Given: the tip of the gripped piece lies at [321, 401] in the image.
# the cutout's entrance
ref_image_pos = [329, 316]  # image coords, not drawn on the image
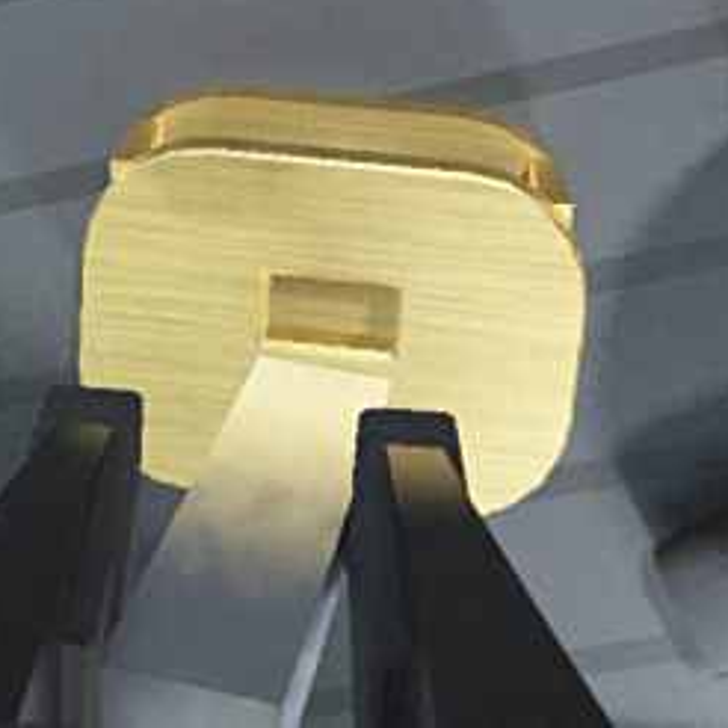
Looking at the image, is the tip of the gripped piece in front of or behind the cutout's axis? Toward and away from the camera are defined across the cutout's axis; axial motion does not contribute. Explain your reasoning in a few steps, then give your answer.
Tip at [321, 401], cutout at [329, 316]
Gap along the axis ≈ 10.0 mm
Pushed straight in, it lands at [328, 347]
Its miss has a component of 30.9 px away from the viewer
Scale that way ≈ 9.43 px/mm
Offset = 30.9 / 9.43 = 3.3 mm
So: behind

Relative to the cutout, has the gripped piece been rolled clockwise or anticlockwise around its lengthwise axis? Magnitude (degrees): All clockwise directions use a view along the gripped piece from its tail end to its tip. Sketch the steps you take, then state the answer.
Across its tip, its midline runs from [257, 389] to [387, 413]
Matched to the cutout, that would run from [257, 389] to [387, 413]
So it's rolled about 0°
So: 0°

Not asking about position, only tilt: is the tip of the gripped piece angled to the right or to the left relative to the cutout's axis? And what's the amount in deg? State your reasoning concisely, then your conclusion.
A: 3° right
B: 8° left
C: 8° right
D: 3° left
Tip at [321, 401]
30 mm back along its center line: [237, 605]
If it were straight, that would be at [292, 624]
The difference has a component of 57.7 px to the left
At about 14.23 px/mm, that's 57.7 / 14.23 = 4.1 mm
Its tail end leans asin(4.1 / 30) = 8° that way, so its tip points to the right
So: C

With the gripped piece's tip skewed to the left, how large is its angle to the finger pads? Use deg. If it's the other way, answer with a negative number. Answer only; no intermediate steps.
-12
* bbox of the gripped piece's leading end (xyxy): [254, 356, 390, 446]
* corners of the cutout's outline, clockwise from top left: [267, 276], [397, 289], [390, 356], [263, 342]
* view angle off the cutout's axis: 27°
